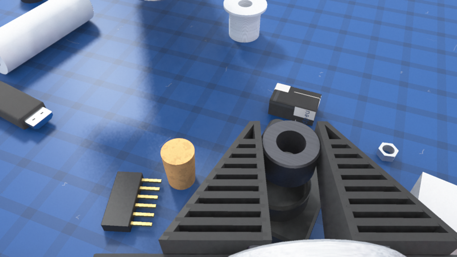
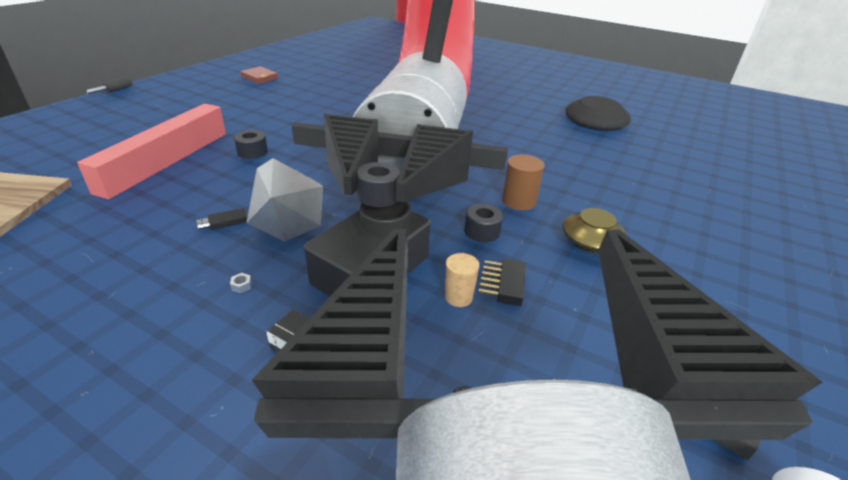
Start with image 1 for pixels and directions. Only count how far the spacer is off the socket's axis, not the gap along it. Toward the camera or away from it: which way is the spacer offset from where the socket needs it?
Away
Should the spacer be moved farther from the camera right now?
No
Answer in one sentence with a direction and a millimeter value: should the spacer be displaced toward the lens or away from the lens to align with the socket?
It should be displaced 3.7 mm toward the lens.
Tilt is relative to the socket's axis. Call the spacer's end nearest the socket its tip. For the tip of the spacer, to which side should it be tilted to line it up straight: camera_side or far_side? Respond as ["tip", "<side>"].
["tip", "camera_side"]
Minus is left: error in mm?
2.0 mm
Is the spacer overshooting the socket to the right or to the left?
right
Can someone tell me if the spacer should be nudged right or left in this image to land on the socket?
It should be nudged left.
